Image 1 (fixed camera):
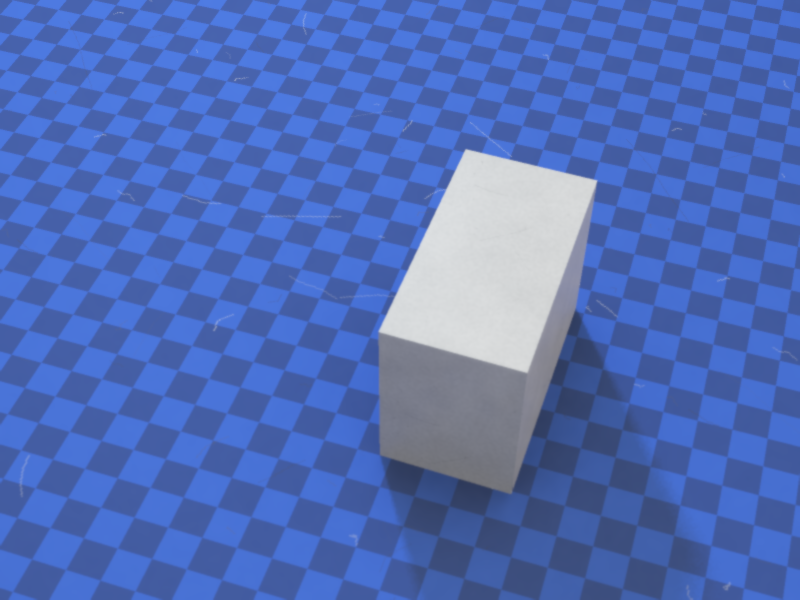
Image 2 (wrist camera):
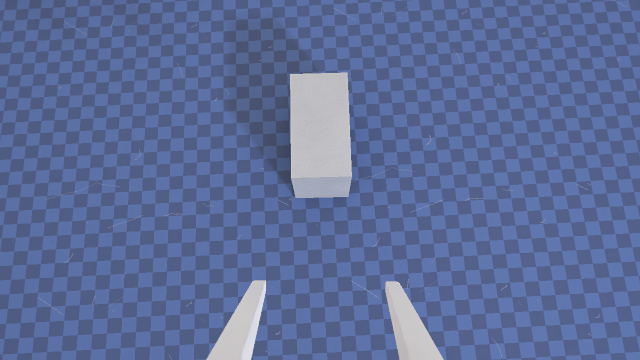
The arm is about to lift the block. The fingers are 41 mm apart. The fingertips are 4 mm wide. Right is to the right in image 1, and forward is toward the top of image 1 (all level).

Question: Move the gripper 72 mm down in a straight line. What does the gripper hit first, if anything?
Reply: Nothing
